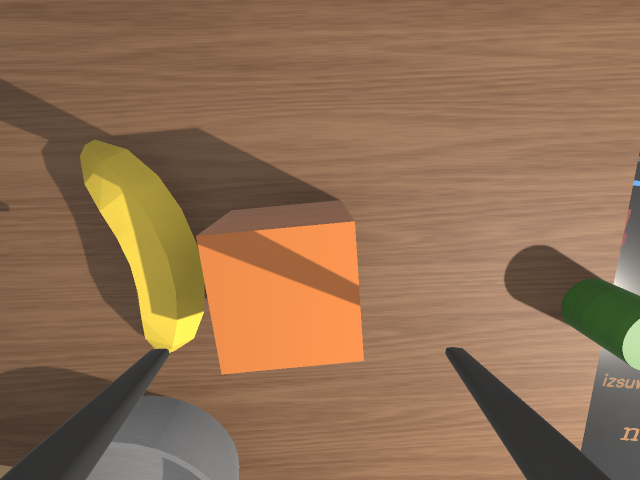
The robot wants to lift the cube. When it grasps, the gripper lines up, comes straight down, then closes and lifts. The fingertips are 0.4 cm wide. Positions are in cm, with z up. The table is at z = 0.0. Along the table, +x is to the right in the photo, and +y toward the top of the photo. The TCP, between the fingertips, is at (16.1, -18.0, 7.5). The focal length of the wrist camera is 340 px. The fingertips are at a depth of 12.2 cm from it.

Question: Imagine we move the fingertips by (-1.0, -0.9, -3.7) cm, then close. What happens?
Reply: It's held firmly, and lifts cleanly.

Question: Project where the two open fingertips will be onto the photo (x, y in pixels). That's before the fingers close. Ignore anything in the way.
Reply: (181, 324) and (392, 323)

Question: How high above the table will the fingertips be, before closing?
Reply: 3.7 cm

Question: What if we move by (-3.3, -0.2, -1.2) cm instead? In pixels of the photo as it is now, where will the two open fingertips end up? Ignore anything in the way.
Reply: (94, 341) and (349, 340)

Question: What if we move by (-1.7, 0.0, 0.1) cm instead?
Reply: (118, 355) and (399, 353)

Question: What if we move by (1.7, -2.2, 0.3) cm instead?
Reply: (219, 410) and (486, 407)

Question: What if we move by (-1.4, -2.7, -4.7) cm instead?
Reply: (184, 347) and (378, 346)

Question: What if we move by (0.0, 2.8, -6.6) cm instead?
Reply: (213, 233) and (402, 235)

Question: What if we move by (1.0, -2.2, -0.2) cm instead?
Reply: (205, 401) and (464, 399)

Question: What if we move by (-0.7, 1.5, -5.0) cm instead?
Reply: (193, 267) and (395, 267)
